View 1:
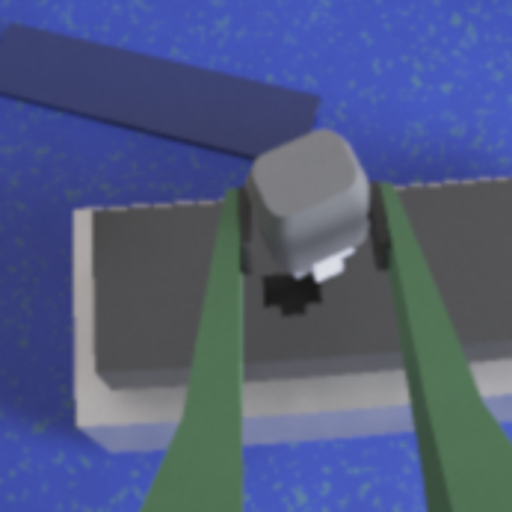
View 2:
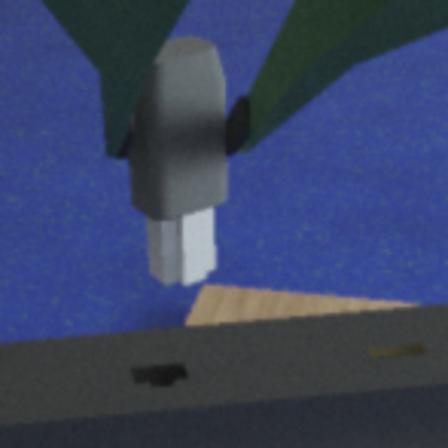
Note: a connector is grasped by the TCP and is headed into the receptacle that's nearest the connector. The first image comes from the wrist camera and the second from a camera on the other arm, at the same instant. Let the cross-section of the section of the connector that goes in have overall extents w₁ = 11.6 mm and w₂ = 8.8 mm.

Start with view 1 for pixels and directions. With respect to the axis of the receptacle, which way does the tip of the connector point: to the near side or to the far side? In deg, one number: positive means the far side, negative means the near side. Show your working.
Tip at [317, 250]
30 mm back along its center line: [309, 201]
If it were straight, that would be at [319, 194]
The difference has a component of 7.4 px to the near side
At about 5.86 px/mm, that's 7.4 / 5.86 = 1.3 mm
Its top leans asin(1.3 / 30) = 2° that way, so its tip points to the far side
So: 2
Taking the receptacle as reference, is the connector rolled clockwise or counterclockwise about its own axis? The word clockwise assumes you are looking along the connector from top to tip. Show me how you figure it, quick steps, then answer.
Across its tip, its midline runs from [288, 263] to [345, 237]
Matched to the receptacle, that would run from [285, 252] to [348, 247]
So it's rolled about 20° counterclockwise
So: Counterclockwise
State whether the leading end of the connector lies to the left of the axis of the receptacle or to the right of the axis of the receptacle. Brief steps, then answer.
Tip at [317, 250], receptacle at [291, 289]
Gap along the axis ≈ 22.9 mm
Pushed straight in, it lands at [315, 283]
Its miss has a component of 24.0 px right
Scale that way ≈ 4.91 px/mm
Offset = 24.0 / 4.91 = 4.9 mm
So: Right
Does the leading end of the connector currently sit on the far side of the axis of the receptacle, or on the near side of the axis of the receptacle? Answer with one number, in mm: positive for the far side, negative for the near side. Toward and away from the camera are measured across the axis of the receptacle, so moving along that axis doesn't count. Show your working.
View 1: tip at [317, 250], receptacle at [291, 289]
View 2: tip at [182, 271], receptacle at [159, 373]
Let g be the gap along the axis, d the offset away from view 1's camera, and s the offset to the right in view 1
s ≈ 4.9 mm
In view 1 it looks 7.1 mm out along the axis: 0.27 g + 0.96 d - 0.04 s = 7.1
In view 2 it looks 20.6 mm out along the axis: 0.86 g + 0.5 d + 0.04 s = 20.6
Solving: g = 23.1 mm, d = 1.1 mm
So: 1.1
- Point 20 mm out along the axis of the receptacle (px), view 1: [290, 260]
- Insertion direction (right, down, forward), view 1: [0.04, 0.45, 0.89]
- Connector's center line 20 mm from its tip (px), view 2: [177, 178]
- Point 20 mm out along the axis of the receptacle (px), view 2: [158, 288]
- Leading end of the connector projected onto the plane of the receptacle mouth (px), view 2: [181, 369]
